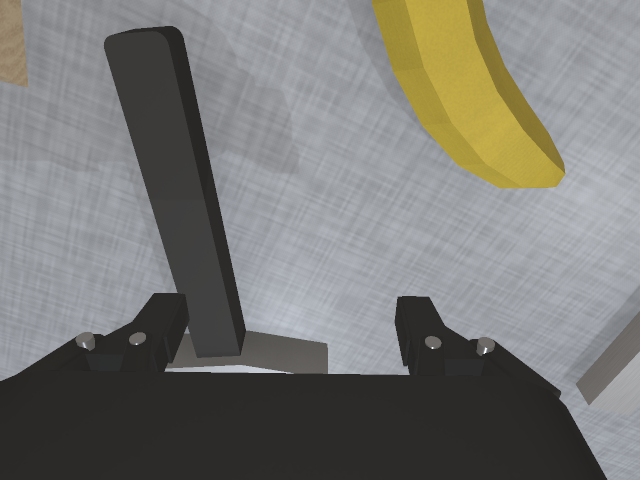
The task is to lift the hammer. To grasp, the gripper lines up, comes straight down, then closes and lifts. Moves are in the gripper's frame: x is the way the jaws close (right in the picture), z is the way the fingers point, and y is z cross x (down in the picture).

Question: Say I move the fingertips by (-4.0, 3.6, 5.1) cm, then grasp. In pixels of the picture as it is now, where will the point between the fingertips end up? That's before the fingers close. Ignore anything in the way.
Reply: (218, 296)

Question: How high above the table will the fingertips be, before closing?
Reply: 1.0 cm

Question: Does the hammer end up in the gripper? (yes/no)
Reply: yes

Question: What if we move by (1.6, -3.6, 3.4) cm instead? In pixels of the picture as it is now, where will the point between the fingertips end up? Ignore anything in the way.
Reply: (339, 171)

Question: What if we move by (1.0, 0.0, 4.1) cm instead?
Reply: (321, 245)
